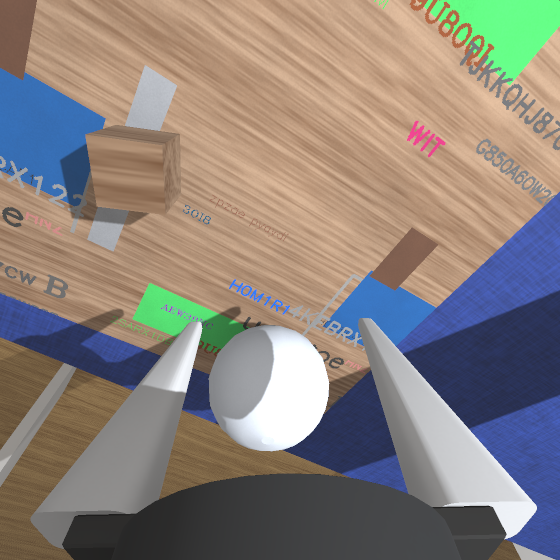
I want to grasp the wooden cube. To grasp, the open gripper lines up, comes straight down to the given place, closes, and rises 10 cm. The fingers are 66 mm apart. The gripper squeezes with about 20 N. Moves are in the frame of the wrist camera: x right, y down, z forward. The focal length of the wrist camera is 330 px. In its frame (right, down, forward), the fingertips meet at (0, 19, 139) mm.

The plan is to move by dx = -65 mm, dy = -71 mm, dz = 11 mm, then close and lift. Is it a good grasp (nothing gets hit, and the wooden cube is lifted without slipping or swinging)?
Yes

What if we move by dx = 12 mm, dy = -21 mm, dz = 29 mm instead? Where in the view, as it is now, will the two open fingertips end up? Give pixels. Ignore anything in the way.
(238, 277) and (367, 274)
